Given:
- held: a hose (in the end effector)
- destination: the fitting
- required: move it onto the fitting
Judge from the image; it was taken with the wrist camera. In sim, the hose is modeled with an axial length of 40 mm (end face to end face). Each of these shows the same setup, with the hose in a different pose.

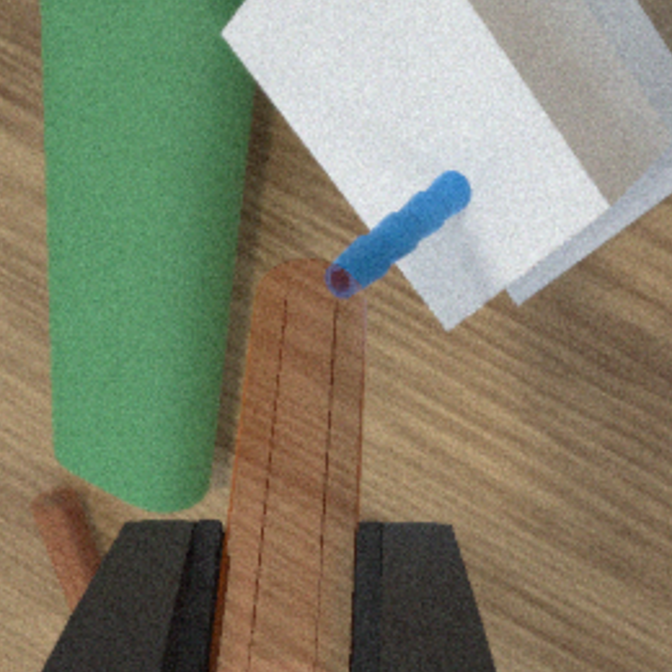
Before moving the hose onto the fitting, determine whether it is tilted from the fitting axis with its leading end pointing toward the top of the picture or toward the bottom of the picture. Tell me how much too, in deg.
up, 28°

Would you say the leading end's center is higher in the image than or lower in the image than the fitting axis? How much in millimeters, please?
0 mm

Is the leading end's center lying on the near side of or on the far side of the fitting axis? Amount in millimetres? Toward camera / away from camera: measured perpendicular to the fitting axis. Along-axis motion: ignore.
0 mm

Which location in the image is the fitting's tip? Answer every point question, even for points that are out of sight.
(340, 281)

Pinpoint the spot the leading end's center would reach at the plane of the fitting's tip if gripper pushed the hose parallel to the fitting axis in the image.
(340, 280)

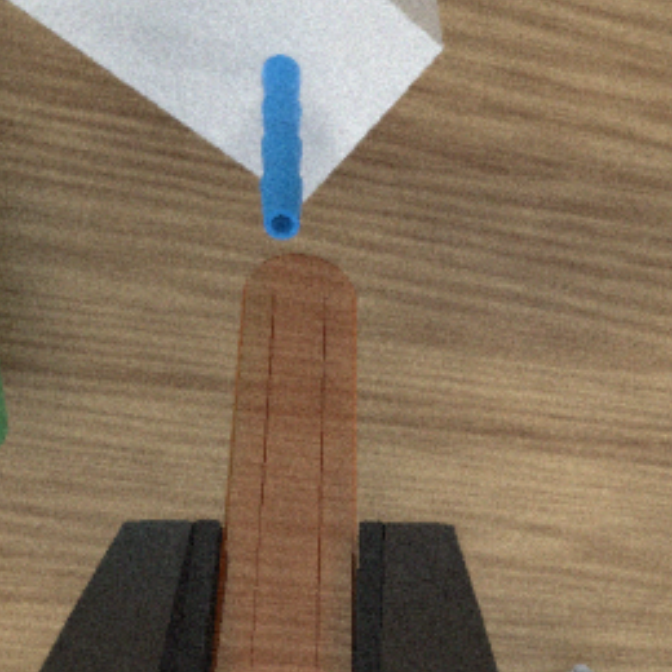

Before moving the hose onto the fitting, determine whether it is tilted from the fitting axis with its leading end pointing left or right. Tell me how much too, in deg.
right, 2°

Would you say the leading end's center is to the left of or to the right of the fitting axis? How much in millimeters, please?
right, 2 mm

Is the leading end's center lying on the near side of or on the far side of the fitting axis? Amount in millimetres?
near side, 1 mm

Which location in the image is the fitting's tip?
(281, 224)

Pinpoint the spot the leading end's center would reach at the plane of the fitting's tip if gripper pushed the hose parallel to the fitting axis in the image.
(298, 213)
